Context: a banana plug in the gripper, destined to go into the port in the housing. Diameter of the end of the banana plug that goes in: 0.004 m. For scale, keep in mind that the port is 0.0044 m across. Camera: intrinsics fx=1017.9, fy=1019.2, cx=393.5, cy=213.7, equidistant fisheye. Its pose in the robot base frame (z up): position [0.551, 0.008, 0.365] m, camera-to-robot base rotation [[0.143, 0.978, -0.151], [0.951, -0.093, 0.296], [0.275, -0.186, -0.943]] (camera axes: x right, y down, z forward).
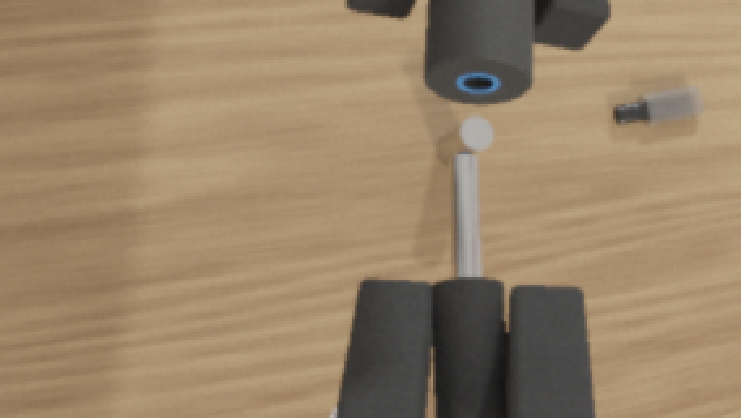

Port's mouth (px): (478, 83)
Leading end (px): (463, 154)
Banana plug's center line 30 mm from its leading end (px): (470, 376)
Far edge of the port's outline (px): (477, 90)
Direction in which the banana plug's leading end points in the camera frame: [-0.01, -0.96, 0.28]
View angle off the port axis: 64°
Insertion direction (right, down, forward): [0.06, -0.94, 0.32]
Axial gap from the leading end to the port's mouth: 10.8 mm
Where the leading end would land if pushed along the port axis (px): (466, 82)
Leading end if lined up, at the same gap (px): (475, 154)
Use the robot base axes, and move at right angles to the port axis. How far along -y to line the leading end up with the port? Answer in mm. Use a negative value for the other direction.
-1.5
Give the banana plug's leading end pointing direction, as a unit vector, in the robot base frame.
[-0.98, 0.16, -0.09]
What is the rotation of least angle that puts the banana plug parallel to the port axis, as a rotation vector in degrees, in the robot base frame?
[0, -1, -5]
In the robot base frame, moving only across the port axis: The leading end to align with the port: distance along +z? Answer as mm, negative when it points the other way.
0.6
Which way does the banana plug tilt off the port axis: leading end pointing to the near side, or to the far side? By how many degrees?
Near side, 3°
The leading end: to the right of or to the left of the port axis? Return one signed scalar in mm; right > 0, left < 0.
-1.7
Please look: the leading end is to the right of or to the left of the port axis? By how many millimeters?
Left, 1.7 mm
